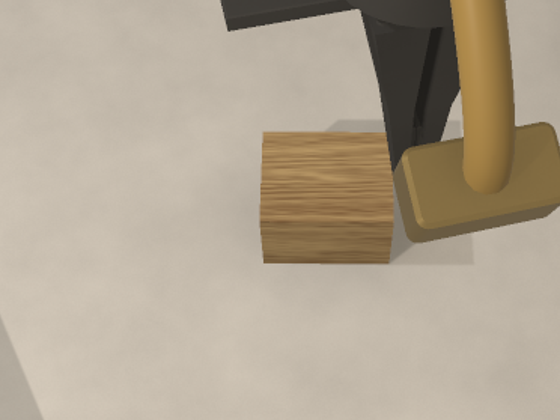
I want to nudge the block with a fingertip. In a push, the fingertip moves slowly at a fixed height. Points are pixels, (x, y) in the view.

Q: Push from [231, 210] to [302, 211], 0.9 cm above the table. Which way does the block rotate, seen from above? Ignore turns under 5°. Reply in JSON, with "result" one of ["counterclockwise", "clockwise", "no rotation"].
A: {"result": "no rotation"}
